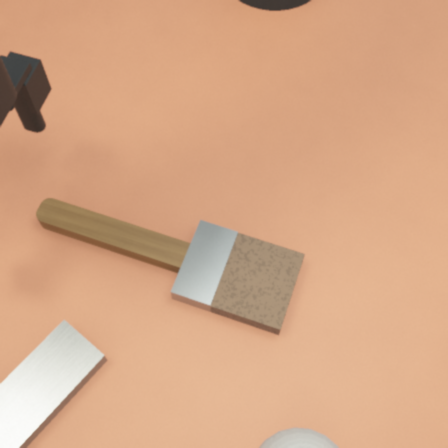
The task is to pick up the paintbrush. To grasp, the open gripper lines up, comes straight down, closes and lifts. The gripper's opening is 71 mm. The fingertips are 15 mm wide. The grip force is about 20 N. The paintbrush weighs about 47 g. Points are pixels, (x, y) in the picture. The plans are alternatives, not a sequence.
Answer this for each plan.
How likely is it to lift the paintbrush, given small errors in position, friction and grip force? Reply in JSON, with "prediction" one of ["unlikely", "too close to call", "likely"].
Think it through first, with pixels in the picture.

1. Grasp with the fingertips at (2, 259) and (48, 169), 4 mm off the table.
Way in: clear.
Between the pads: nothing. They close 2 mm to the side of it.
Answer: {"prediction": "unlikely"}

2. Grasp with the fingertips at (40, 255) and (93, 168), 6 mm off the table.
Way in: clear.
The fingers overlap it by 6 mm from their tips.
Width at the pads: 17 mm
Once gripped, the pads press on it head-on.
Weight: about 47 g
Center of mass: (191, 260), 90 mm horizontally from the middle of where it's gripped
The pads can hold that.
Answer: {"prediction": "likely"}

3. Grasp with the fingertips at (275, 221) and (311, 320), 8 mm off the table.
Way in: clear.
The fingers overlap it by 4 mm from their tips.
They meet a corner or a slope.
That's too steep for friction to hold.
Answer: {"prediction": "unlikely"}
